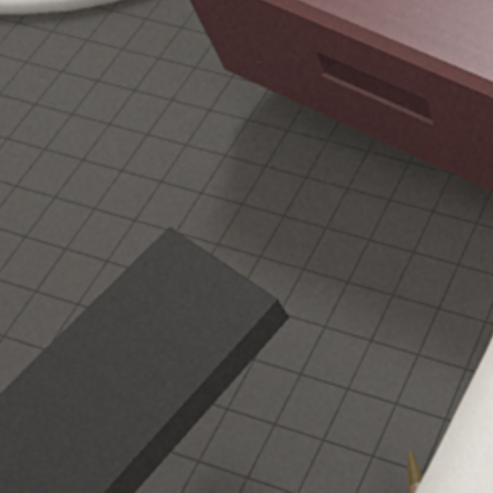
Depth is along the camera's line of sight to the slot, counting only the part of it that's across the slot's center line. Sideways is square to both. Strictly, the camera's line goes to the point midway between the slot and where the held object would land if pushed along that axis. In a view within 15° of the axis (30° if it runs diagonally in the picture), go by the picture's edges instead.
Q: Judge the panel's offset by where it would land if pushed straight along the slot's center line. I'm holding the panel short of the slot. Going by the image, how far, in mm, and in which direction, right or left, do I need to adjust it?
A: 1.2 mm, left
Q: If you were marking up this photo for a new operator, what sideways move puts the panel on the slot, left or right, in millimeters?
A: Left, 1.2 mm
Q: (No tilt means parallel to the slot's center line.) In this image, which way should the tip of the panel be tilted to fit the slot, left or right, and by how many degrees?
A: Left, 4 degrees
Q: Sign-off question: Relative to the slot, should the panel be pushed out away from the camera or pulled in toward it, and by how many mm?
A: Out away from the camera, 5.9 mm
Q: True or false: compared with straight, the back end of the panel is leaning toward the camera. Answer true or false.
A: false
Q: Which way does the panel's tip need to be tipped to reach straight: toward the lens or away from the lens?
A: Away from the lens, by 3°.
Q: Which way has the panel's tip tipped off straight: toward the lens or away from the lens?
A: Toward the lens, by 3°.
